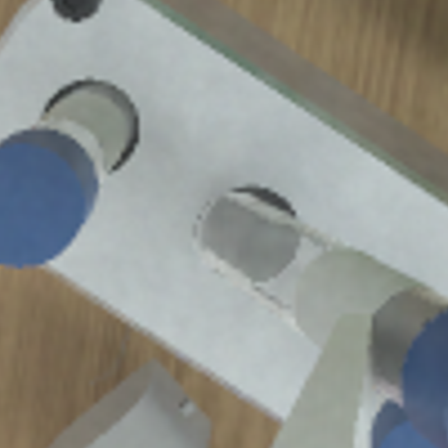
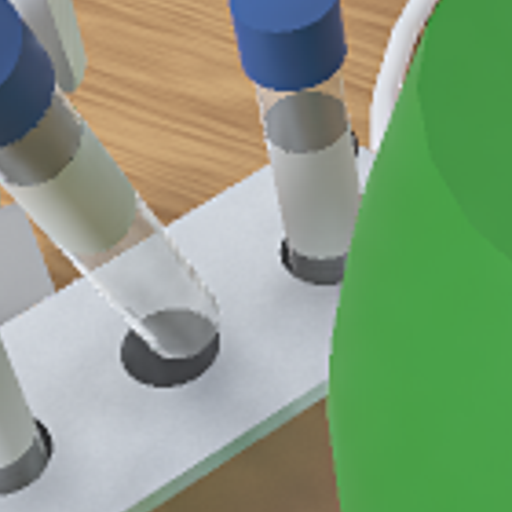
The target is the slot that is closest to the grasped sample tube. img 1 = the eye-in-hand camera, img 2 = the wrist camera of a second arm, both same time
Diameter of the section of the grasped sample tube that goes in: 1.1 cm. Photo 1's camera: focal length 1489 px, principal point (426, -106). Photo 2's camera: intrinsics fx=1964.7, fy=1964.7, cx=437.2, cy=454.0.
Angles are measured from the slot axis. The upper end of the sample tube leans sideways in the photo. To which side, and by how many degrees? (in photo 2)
Left, 9°
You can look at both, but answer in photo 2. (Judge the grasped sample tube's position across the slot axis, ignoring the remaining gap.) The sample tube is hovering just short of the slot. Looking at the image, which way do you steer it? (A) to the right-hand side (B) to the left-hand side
B
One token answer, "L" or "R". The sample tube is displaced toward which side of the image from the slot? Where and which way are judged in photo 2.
R
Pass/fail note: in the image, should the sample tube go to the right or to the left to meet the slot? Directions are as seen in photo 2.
To the left
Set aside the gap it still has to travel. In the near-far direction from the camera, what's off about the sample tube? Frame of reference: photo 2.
It's too far from the camera.
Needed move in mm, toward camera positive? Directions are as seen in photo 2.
1.4 mm
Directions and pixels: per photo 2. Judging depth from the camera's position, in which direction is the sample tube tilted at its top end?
Toward the camera's position
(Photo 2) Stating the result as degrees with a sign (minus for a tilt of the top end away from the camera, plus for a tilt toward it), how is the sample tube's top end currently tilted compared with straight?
+19°
